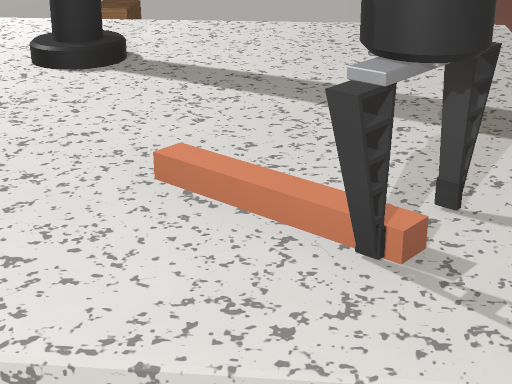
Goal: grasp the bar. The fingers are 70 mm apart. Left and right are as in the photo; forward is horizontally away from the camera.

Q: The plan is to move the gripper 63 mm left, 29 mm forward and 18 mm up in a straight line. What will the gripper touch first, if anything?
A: Nothing
